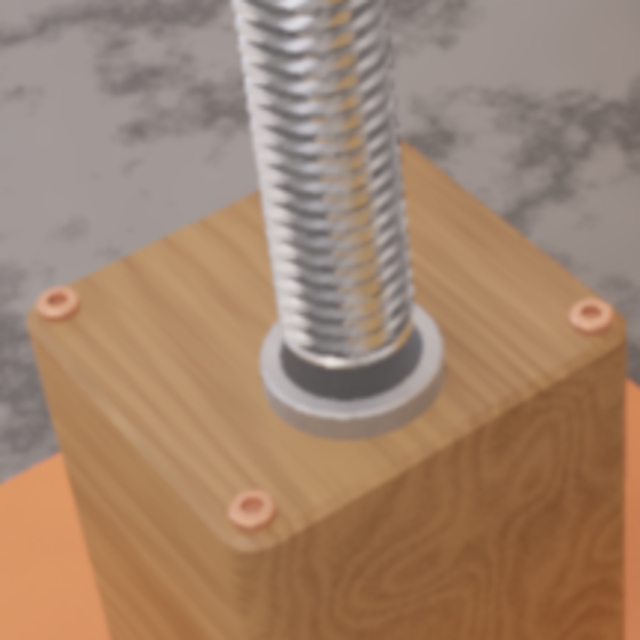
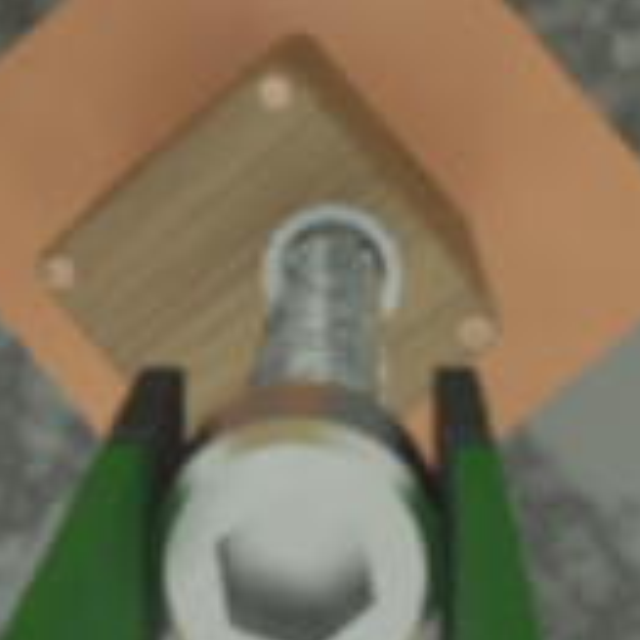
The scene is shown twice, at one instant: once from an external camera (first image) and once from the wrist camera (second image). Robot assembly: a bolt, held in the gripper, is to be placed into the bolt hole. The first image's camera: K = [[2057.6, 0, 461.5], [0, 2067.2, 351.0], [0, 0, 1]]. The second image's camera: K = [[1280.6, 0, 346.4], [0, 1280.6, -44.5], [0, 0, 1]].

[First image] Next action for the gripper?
It's lined up and straight, so push it straight in.
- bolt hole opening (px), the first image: (351, 349)
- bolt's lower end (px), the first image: (348, 324)
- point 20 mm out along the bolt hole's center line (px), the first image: (339, 245)
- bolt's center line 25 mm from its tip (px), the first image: (332, 189)
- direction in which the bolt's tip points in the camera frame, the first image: [0.05, 0.72, 0.69]
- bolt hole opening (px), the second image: (332, 275)
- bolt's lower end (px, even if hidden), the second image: (331, 282)
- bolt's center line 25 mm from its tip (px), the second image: (326, 323)
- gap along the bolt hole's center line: 5.1 mm
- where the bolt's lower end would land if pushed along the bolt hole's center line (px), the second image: (332, 275)
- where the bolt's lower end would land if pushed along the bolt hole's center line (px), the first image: (351, 349)
